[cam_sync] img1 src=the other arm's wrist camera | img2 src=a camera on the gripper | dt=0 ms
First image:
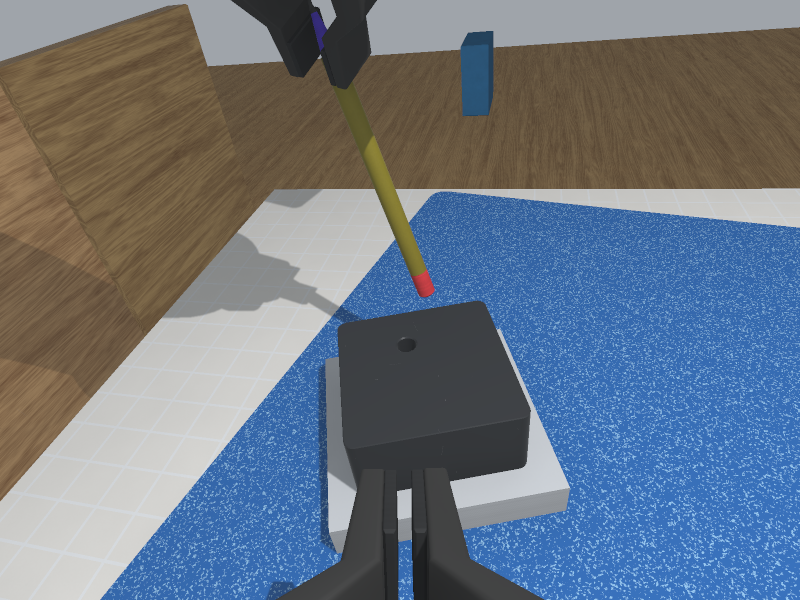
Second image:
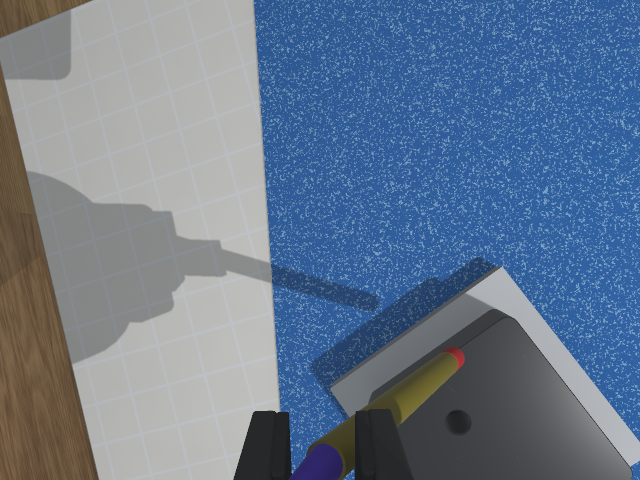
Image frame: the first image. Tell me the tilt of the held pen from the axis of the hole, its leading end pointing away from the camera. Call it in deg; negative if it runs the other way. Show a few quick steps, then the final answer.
If it were straight, the held pen would be seen about 52° from end-on
It's seen about 61° from end-on
Its back end leans 61 - 52 = 9° away from the camera, so its leading end points towards the camera
Answer: -9
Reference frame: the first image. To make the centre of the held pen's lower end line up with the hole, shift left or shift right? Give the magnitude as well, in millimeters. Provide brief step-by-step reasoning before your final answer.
Leading end at (427, 293), hole at (406, 344)
Gap along the axis ≈ 10.0 mm
Pushed straight in, it lands at (428, 308)
Its miss has a component of 26.2 px right
Scale that way ≈ 1.96 px/mm
Offset = 26.2 / 1.96 = 13.4 mm
Answer: 13.4 mm left
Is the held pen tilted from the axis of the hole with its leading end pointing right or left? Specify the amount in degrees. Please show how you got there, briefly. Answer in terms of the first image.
Leading end at (427, 293)
50 mm back along its center line: (392, 207)
If it were straight, that would be at (418, 207)
The difference has a component of 26.1 px left
At about 2.16 px/mm, that's 26.1 / 2.16 = 12.1 mm
Its back end leans asin(12.1 / 50) = 14° that way, so its leading end points right
Answer: 14° right
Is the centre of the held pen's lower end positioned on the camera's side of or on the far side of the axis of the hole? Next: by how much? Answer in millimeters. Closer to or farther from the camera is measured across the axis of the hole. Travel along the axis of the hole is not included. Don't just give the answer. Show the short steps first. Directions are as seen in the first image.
The first image: leading end at (427, 293), hole at (406, 344)
The second image: leading end at (453, 357), hole at (457, 422)
Let g be the gap along the axis, d the offset away from the first image's camera, and s the offset to the right in the first image
s ≈ 13.4 mm
In the first image it looks 24.4 mm out along the axis: 0.73 g + 0.68 d - 0.03 s = 24.4
In the second image it looks -24.2 mm out along the axis: 0.29 g - 0.92 d - 0.28 s = -24.2
Solving: g = 10.3 mm, d = 25.5 mm
Answer: 25.5 mm to the far side
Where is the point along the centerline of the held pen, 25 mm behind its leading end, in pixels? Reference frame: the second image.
(439, 369)
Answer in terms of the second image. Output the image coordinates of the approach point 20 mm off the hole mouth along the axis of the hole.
(462, 438)
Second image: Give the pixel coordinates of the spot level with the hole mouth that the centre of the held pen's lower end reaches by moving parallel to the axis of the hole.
(452, 353)
